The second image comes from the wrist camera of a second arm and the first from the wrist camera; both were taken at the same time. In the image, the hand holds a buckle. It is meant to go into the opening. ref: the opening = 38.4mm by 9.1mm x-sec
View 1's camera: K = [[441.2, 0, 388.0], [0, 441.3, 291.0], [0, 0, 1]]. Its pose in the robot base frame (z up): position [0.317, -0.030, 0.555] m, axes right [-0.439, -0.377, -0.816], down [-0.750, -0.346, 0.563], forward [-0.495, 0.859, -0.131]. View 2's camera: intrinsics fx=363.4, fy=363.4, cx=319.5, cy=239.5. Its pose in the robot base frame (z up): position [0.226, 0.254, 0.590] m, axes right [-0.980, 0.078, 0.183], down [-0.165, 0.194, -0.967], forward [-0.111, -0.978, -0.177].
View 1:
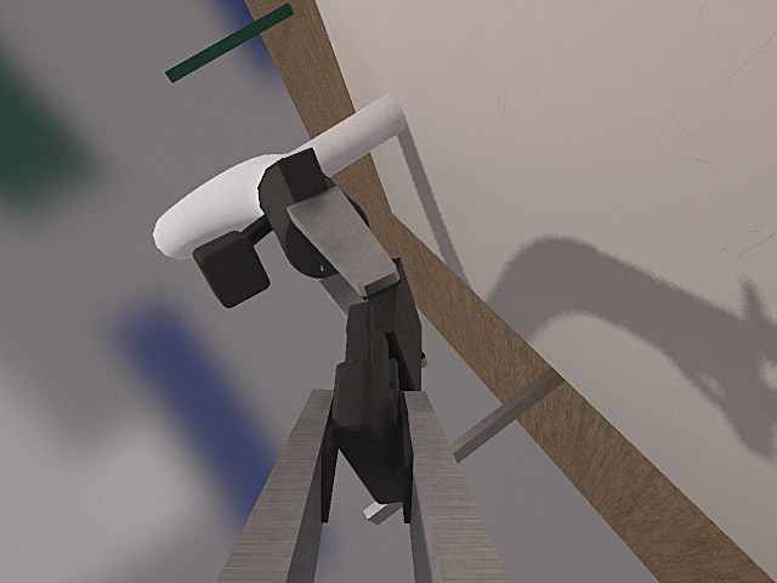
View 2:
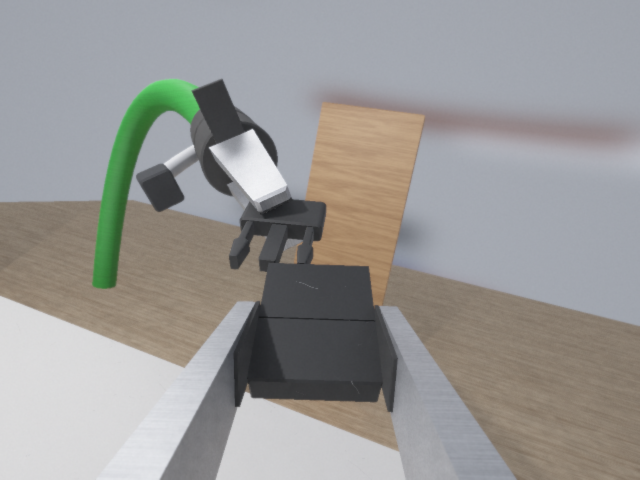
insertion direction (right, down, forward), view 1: [0.07, -0.58, 0.81]
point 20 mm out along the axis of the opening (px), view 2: (319, 243)
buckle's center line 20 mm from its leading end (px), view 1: (374, 382)
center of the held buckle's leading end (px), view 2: (267, 266)
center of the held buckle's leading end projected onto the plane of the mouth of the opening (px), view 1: (375, 330)
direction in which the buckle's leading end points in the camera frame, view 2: [-0.12, 0.59, -0.80]
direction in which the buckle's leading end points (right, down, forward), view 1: [-0.01, -0.64, 0.77]
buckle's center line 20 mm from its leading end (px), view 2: (277, 238)

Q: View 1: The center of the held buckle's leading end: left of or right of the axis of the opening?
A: left

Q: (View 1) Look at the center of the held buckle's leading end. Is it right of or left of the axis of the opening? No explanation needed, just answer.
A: left
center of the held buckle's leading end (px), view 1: (374, 336)
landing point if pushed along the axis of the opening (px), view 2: (266, 271)

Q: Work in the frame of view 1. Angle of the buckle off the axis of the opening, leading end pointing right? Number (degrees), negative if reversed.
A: -5

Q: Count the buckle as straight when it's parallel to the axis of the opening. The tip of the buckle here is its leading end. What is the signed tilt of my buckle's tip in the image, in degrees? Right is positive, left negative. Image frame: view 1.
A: -5°

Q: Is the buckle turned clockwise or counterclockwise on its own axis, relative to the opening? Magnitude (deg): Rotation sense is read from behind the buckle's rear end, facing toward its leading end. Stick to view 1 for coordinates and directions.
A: 0°
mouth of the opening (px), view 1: (393, 373)

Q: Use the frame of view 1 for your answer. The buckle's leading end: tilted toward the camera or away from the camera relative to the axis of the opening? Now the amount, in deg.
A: 4° toward

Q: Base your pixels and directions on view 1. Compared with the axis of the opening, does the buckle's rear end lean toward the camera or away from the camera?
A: away

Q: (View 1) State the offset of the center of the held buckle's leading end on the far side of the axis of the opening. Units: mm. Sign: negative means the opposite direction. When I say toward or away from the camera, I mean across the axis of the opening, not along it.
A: -20.6

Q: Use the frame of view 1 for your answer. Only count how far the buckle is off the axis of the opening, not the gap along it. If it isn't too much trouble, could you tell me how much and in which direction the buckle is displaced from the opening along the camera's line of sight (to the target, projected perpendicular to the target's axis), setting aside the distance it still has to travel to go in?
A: 20.6 mm toward the camera

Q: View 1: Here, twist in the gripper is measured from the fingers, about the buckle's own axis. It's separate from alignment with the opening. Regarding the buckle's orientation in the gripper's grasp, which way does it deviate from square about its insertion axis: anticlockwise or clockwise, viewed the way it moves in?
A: Anticlockwise
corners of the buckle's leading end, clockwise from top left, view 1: (348, 305), (370, 300), (397, 364), (378, 368)
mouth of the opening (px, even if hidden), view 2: (318, 274)
